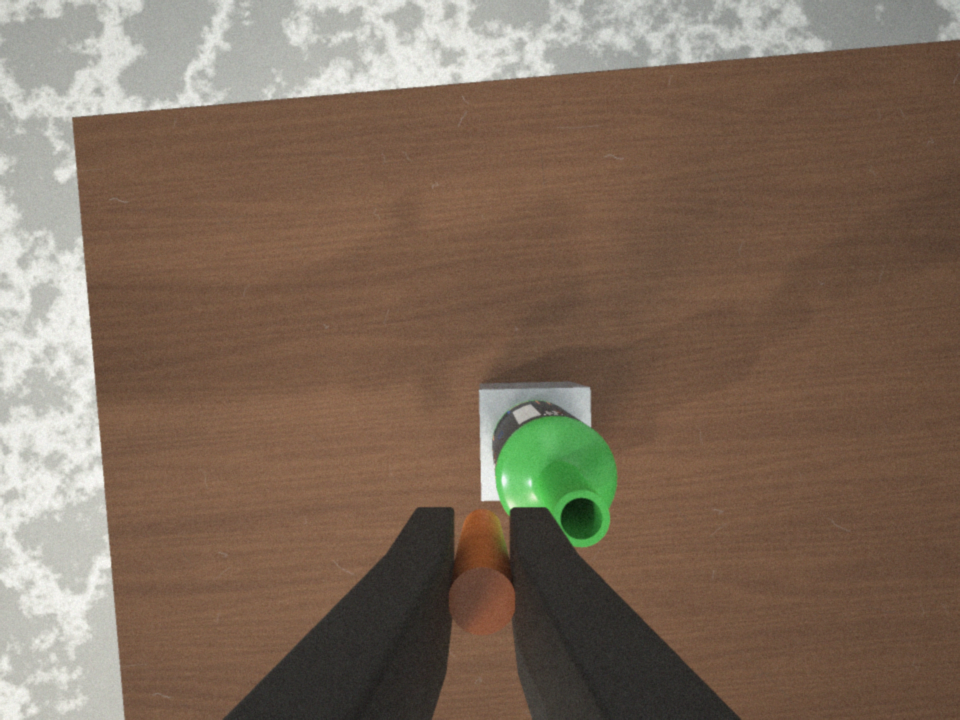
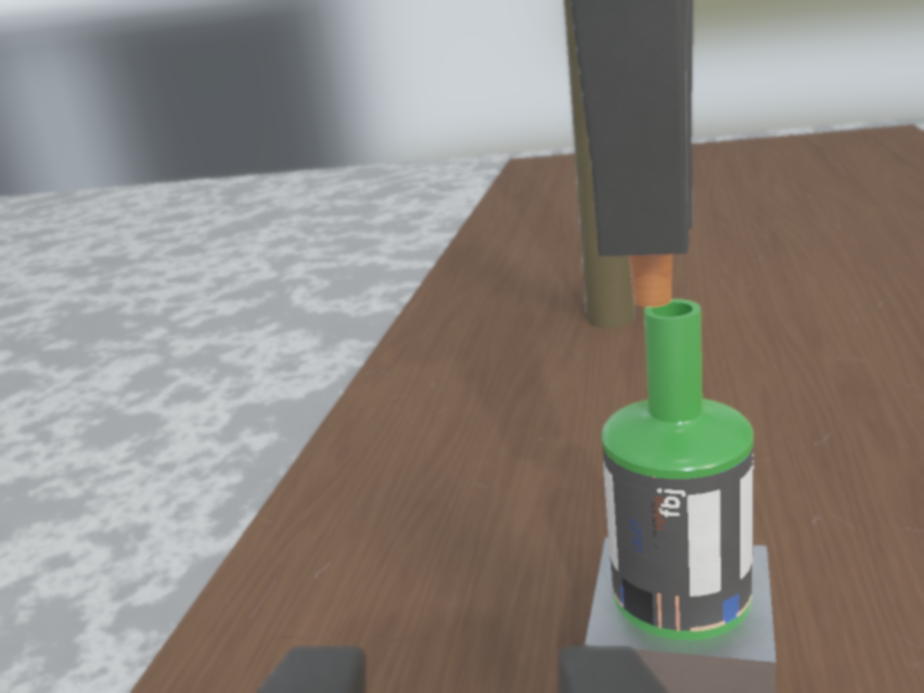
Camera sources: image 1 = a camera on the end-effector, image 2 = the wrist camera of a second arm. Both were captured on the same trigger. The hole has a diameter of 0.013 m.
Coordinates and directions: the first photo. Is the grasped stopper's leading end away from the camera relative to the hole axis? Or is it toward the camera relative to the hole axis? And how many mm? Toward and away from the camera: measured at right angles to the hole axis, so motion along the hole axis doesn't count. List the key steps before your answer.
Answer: The first photo: tip at [482, 527], hole at [581, 518]
The second photo: tip at [652, 300], hole at [672, 309]
Let g be the gap along the axis, d the offset away from the first photo's camera, and s the offset to the right in the first photo
s ≈ -28.5 mm
In the first photo it looks -11.1 mm out along the axis: 0.4 g + 0.89 d + 0.22 s = -11.1
In the second photo it looks 2.8 mm out along the axis: 0.93 g + 0.08 d + 0.35 s = 2.8
Solving: g = 14.8 mm, d = -12.1 mm
Answer: 12.1 mm toward
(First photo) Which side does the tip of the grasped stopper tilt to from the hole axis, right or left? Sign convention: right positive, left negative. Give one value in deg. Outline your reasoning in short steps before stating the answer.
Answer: Tip at [482, 527]
30 mm back along its center line: [482, 585]
If it were straight, that would be at [482, 585]
The difference has a component of 0.0 px left
At about 4.83 px/mm, that's 0.0 / 4.83 = 0.0 mm
Its tail end leans asin(0.0 / 30) = 0° that way
Answer: 0
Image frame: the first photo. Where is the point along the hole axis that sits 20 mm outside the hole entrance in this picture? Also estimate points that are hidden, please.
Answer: [598, 547]
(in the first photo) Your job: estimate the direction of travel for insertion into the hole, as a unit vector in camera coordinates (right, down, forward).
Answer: [0.00, 0.00, 1.00]
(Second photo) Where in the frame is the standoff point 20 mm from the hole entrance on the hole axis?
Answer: [670, 250]
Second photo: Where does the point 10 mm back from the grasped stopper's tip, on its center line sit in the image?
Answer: [651, 267]
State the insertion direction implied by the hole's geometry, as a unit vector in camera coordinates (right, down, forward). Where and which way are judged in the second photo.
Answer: [0.12, 0.91, 0.38]
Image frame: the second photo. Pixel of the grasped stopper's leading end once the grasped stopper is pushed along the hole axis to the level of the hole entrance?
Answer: [654, 347]
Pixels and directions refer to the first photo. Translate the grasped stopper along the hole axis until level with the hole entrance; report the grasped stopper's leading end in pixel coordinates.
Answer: [482, 508]
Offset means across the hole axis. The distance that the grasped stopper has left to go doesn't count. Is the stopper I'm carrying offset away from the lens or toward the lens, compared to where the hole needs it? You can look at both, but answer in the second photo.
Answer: It's offset toward the lens.
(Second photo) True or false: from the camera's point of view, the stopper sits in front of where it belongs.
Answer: True
